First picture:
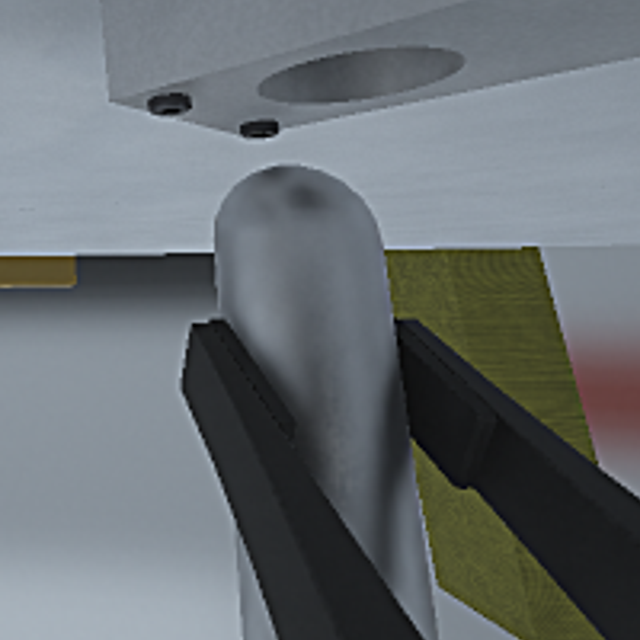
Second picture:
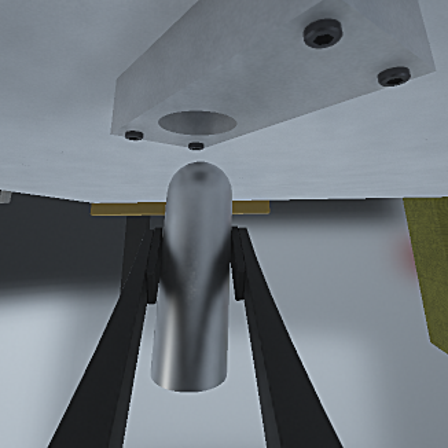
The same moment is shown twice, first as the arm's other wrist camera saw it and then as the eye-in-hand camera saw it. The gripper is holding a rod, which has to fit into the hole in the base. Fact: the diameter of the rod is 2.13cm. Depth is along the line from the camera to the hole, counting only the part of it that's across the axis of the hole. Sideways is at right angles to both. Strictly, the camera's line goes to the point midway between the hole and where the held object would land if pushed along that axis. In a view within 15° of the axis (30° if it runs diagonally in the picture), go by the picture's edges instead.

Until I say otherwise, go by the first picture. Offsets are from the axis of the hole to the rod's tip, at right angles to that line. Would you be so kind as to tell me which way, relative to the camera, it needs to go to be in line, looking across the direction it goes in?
Toward the camera
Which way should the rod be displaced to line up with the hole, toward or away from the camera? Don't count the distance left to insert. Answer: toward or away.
toward
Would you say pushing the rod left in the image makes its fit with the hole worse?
Yes
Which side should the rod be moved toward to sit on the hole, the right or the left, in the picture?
right
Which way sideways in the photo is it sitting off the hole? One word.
left
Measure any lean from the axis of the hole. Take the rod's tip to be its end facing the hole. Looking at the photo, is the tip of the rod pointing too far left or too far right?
It's pointing too far right.
